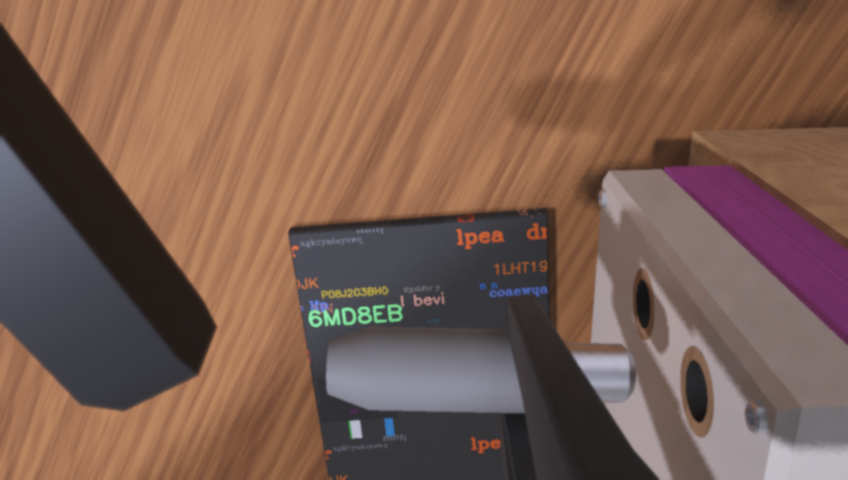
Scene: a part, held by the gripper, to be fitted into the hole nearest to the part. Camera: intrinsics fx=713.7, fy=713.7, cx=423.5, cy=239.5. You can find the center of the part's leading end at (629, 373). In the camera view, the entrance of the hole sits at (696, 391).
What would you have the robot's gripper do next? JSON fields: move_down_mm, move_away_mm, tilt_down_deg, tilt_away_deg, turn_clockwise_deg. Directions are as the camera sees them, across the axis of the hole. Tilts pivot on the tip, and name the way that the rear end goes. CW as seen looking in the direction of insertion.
{"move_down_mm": 3.1, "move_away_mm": -3.2, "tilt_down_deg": 2, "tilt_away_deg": 2, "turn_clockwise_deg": 0}
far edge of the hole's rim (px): (685, 390)
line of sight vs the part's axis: 73.4°
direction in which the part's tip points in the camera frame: [1.00, 0.02, 0.01]
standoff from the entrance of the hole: 9.8 mm
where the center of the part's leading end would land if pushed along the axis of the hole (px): (687, 372)
